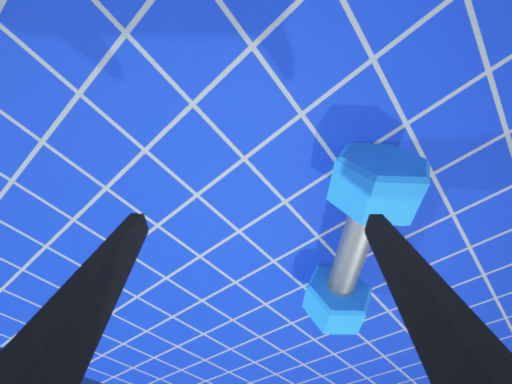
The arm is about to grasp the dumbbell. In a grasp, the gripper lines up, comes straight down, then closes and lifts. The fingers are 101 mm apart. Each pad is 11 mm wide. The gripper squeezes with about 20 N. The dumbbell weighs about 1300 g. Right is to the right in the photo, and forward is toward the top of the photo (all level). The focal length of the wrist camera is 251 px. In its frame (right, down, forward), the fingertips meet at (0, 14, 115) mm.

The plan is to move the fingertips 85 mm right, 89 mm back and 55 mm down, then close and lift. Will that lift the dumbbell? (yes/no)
no
